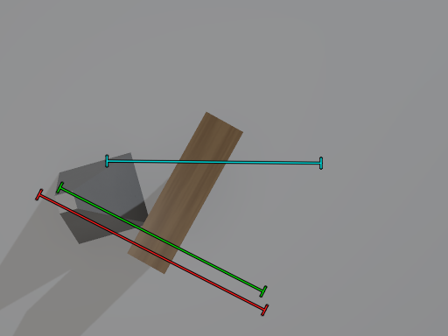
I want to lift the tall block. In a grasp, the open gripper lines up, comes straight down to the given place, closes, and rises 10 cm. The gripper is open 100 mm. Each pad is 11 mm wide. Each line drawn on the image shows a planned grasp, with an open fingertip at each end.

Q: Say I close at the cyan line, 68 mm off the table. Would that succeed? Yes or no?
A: Yes
